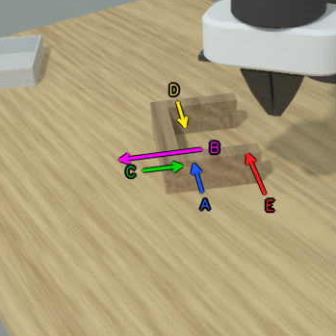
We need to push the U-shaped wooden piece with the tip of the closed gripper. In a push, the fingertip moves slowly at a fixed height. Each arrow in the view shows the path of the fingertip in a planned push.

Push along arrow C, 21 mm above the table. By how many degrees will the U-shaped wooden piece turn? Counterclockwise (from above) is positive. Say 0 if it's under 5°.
17

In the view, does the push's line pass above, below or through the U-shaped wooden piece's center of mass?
Below it

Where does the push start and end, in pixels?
From (143, 170) to (181, 165)
